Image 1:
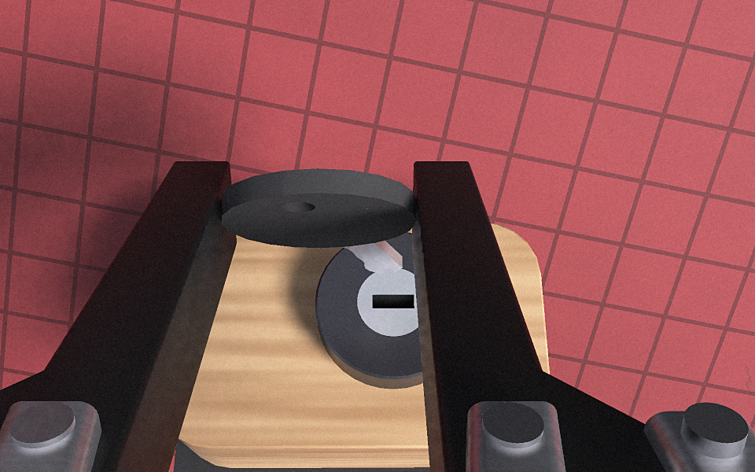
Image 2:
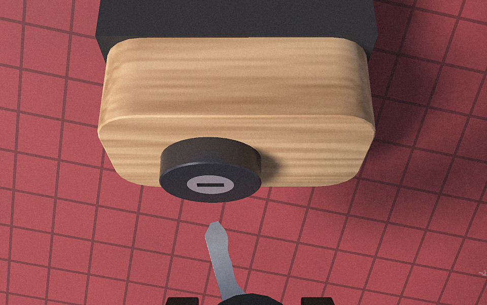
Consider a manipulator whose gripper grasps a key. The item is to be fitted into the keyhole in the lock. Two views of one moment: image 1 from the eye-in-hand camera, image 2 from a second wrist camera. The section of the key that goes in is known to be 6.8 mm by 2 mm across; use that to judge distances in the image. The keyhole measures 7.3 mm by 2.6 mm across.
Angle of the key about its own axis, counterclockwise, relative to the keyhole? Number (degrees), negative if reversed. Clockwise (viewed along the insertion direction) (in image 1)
0
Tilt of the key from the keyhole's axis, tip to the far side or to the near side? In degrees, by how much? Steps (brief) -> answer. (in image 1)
Tip at x=387, y=267
30 mm back along its center line: x=328, y=219
If it were straight, that would be at x=390, y=186
The difference has a component of 31.8 px to the near side
At about 6.75 px/mm, that's 31.8 / 6.75 = 4.7 mm
Its back end leans asin(4.7 / 30) = 9° that way, so its tip points to the far side
Answer: 9° to the far side
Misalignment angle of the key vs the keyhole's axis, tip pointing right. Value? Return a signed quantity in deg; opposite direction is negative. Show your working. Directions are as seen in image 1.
Tip at x=387, y=267
30 mm back along its center line: x=328, y=219
If it were straight, that would be at x=390, y=186
The difference has a component of 59.9 px left
At about 7.48 px/mm, that's 59.9 / 7.48 = 8.0 mm
Its back end leans asin(8.0 / 30) = 15° that way, so its tip points right
Answer: 15
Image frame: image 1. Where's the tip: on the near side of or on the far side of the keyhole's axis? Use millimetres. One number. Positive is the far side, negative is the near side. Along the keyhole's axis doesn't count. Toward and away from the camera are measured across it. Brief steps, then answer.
Image 1: tip at x=387, y=267, keyhole at x=393, y=301
Image 2: tip at x=214, y=223, keyhole at x=210, y=184
Let g be the gap along the axis, d the offset away from image 1's camera, and s the offset to the right in image 1
s ≈ -1.3 mm
In image 1 it looks 5.5 mm out along the axis: 0.33 g + 0.94 d + 0.01 s = 5.5
In image 2 it looks 10.3 mm out along the axis: 0.92 g + 0.39 d = 10.3
Solving: g = 10.2 mm, d = 2.3 mm
Answer: 2.3
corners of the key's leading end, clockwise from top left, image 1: x=381, y=262, x=392, y=261, x=393, y=273, x=381, y=274
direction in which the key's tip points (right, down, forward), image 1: [0.27, 0.25, 0.93]
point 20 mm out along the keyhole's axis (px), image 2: x=208, y=257
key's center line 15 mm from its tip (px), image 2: x=229, y=275
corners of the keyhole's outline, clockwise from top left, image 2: x=196, y=183, x=223, y=182, x=224, y=186, x=197, y=186
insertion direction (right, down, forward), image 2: [0.00, -0.90, 0.44]
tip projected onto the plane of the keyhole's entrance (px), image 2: x=215, y=188
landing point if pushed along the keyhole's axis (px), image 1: x=386, y=288
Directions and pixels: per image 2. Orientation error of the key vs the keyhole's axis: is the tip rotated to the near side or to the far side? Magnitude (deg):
9° to the far side
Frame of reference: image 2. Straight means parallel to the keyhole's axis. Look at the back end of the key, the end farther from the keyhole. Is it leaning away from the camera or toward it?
Toward it
